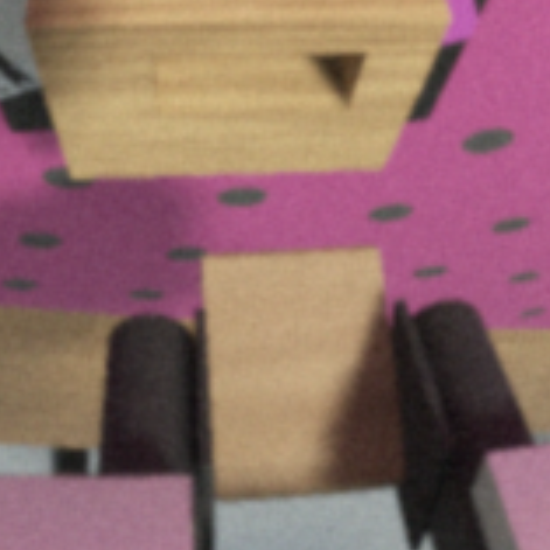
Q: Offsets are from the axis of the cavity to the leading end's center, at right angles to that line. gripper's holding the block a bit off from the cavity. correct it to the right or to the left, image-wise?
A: to the left
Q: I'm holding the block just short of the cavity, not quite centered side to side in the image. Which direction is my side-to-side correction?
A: Leftward.
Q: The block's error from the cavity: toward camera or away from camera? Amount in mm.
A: Away from camera, 3.8 mm.
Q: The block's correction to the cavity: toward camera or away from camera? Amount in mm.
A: Toward camera, 3.8 mm.
